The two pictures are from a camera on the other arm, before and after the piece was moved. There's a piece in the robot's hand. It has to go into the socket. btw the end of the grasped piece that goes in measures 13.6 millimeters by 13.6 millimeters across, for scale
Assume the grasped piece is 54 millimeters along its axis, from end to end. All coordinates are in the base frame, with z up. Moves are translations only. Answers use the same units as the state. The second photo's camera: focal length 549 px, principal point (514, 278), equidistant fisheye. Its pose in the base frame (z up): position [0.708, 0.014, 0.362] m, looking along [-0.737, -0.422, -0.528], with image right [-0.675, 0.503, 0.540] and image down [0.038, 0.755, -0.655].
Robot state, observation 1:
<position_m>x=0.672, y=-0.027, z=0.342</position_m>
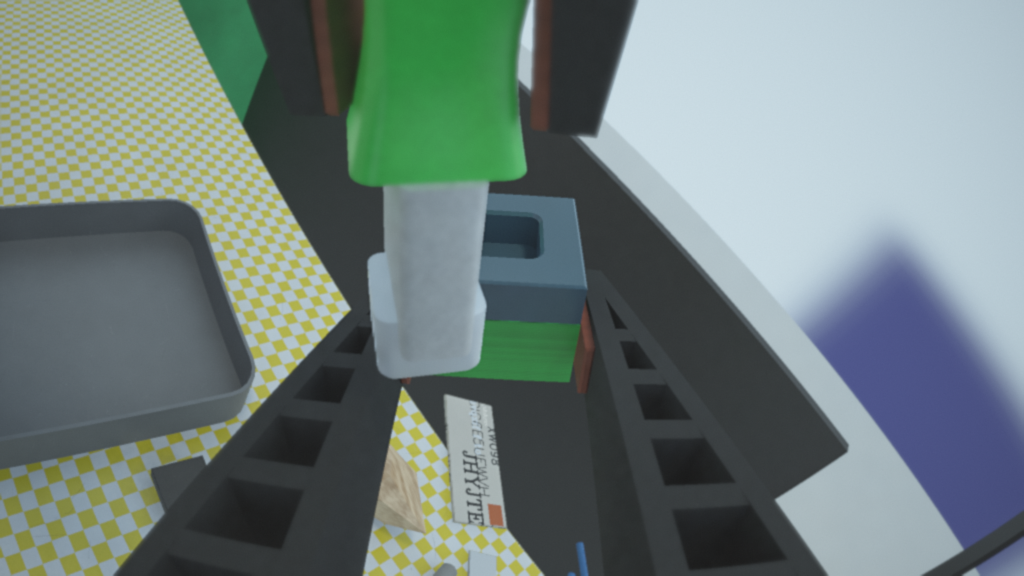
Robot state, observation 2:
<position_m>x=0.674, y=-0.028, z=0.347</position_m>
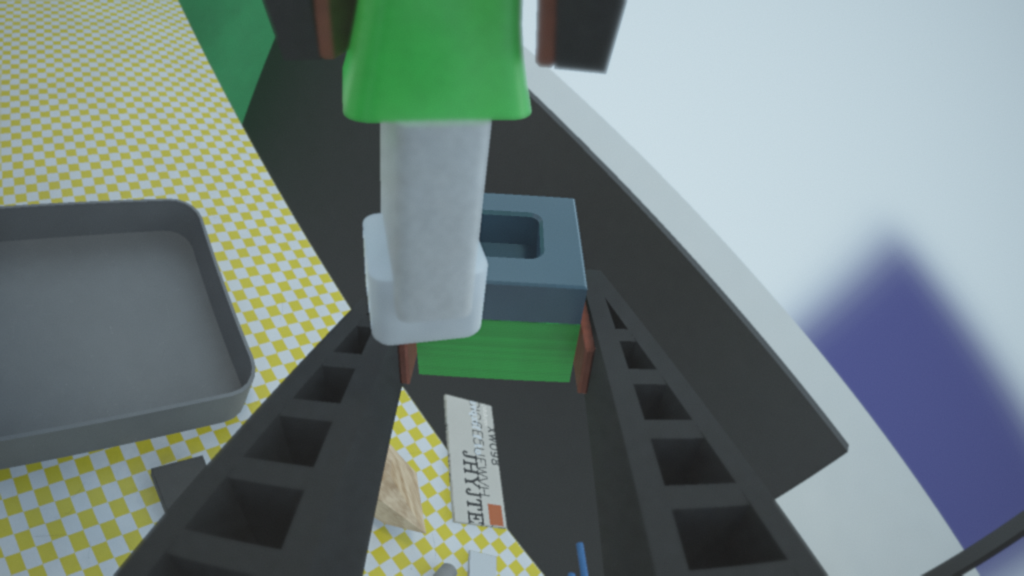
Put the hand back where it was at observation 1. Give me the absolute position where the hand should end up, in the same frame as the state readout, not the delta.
x=0.672, y=-0.027, z=0.342
